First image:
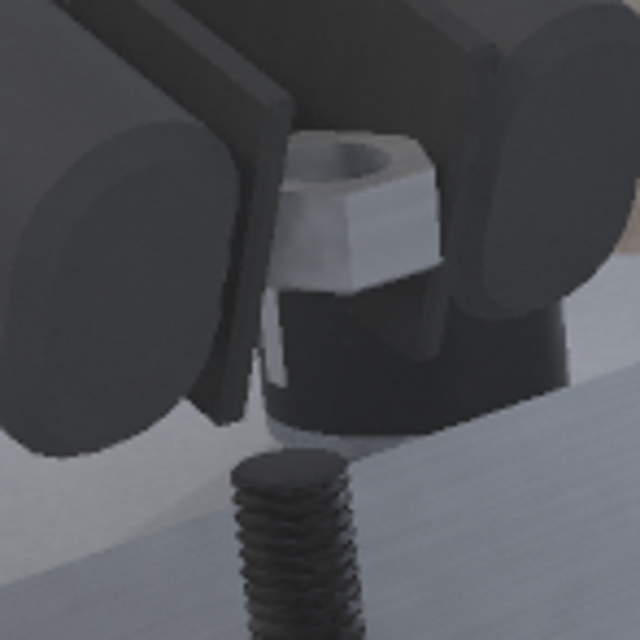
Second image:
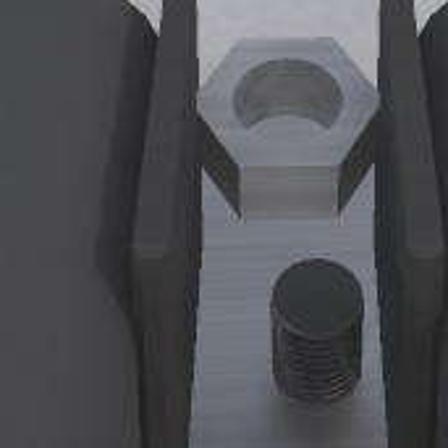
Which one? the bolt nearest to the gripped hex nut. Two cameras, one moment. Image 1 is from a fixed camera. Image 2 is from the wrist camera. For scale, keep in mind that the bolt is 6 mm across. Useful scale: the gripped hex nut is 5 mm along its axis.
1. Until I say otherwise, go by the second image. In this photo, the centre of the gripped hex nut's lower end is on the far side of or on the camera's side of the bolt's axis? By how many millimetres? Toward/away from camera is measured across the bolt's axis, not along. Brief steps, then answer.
The second image: leading end at (287, 156), bolt at (317, 296)
The first image: leading end at (333, 260), bolt at (288, 464)
Let g be the gap along the axis, d the offset away from the second image's camera, and s the offset to the right in the second image
s ≈ -1.8 mm
In the second image it looks 8.1 mm out along the axis: 0.52 g + 0.85 d + 0.01 s = 8.1
In the first image it looks 9.8 mm out along the axis: 0.95 g - 0.25 d - 0.18 s = 9.8
Solving: g = 10.8 mm, d = 3.0 mm
Final answer: Far side, 3.0 mm
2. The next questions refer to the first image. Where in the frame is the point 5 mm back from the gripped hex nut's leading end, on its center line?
(326, 164)
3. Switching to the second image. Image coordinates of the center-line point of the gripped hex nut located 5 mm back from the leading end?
(287, 101)
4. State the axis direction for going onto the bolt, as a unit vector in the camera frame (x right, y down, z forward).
[0.01, 0.64, 0.77]
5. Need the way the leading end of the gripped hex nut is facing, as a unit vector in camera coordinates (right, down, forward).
[0.00, 0.68, 0.73]
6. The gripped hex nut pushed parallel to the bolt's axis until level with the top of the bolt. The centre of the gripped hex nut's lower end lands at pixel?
(288, 255)
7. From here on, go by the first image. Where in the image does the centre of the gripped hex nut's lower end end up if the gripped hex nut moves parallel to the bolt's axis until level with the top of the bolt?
(355, 466)
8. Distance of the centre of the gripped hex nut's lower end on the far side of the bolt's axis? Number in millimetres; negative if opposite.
-1.4
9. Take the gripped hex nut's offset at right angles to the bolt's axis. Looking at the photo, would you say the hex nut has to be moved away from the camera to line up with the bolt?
Yes
